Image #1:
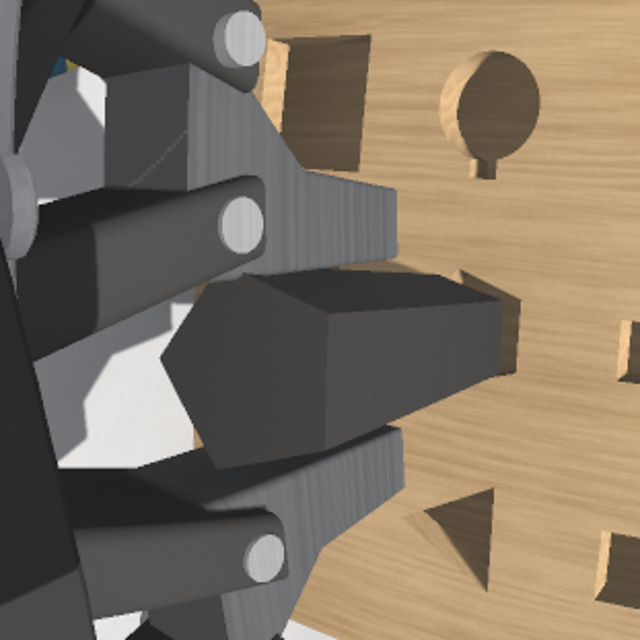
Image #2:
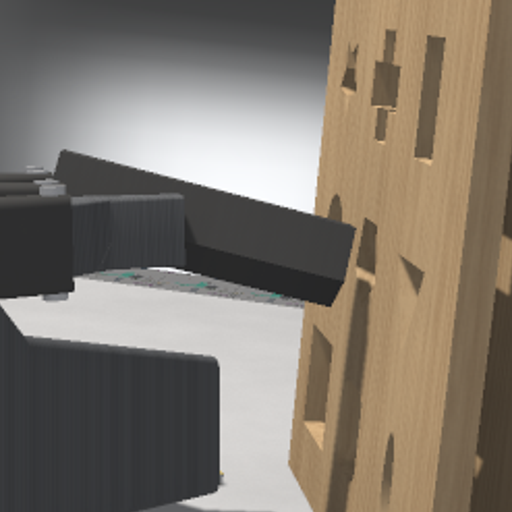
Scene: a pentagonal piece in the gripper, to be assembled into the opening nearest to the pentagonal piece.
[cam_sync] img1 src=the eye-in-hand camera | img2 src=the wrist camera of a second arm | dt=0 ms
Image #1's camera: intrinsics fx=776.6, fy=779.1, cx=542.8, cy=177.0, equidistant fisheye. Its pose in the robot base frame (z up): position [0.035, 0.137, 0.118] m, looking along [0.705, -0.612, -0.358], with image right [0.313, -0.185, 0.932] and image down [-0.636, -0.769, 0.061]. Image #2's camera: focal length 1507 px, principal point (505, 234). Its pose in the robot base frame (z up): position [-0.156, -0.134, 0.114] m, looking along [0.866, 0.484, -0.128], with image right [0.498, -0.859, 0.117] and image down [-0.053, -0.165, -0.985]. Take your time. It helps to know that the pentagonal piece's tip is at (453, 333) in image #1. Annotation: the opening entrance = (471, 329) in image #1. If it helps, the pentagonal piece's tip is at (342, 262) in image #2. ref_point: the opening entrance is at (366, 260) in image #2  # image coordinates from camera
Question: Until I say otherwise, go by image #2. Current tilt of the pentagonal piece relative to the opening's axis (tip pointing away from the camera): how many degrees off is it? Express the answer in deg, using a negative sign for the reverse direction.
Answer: -4

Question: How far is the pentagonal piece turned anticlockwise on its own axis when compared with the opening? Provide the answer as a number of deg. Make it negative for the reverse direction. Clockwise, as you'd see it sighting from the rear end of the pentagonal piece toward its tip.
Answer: 3

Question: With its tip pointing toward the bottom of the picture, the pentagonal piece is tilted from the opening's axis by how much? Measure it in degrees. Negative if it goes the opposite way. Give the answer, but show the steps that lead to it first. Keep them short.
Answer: Tip at (342, 262)
50 mm back along its center line: (103, 201)
If it were straight, that would be at (96, 245)
The difference has a component of 44.9 px toward the top of the picture
At about 5.0 px/mm, that's 44.9 / 5.0 = 9.0 mm
Its rear end leans asin(9.0 / 50) = 10° that way, so its tip points toward the bottom of the picture
Final answer: 10
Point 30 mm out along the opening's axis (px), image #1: (370, 358)
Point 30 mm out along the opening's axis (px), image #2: (222, 250)
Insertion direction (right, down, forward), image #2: [0.95, 0.07, 0.31]
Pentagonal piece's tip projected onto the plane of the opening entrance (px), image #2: (366, 264)
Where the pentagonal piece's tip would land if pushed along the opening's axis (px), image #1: (467, 329)
